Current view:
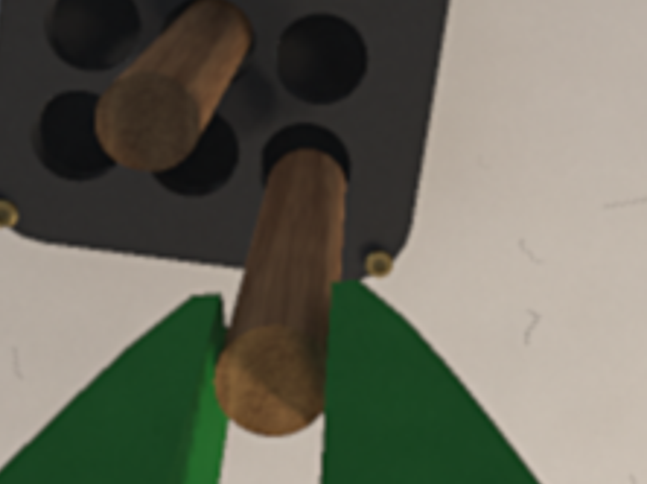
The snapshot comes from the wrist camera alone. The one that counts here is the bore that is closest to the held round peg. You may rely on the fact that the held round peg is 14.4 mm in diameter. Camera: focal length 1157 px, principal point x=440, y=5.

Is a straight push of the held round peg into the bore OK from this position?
Yes. It's lined up and straight, so slide it straight in.
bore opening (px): x=304, y=167
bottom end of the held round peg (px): x=306, y=186
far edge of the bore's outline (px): x=297, y=211
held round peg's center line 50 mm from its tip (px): x=289, y=289
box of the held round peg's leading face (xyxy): [268, 149, 344, 223]
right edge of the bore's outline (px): x=350, y=174
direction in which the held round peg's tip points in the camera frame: [-0.06, -0.14, 0.99]
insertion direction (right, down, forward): [-0.06, -0.14, 0.99]
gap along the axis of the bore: 11.4 mm
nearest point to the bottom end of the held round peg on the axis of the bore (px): x=301, y=184
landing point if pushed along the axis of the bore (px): x=309, y=169
